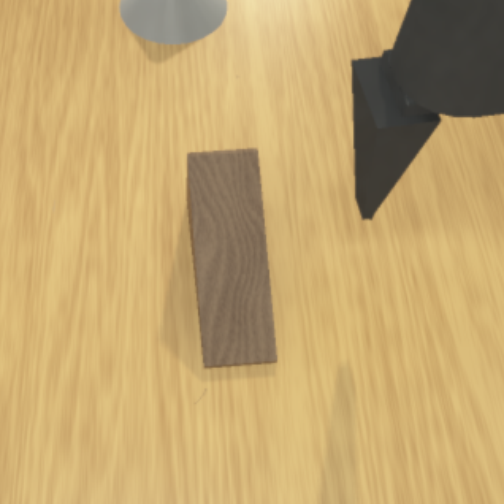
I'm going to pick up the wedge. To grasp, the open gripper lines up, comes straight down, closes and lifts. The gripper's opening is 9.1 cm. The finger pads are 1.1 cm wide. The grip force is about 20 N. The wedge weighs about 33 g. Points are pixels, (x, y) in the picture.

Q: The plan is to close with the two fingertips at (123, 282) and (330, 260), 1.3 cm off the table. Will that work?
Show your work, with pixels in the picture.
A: Way in: clear.
The fingers overlap it by 0.7 cm from their tips.
Width at the pads: 3.1 cm
Once gripped, the pads press on it head-on.
Weight: about 33 g
Center of mass: (226, 238), 1.7 cm horizontally from the middle of where it's gripped
The pads can hold that.
Answer: Yes
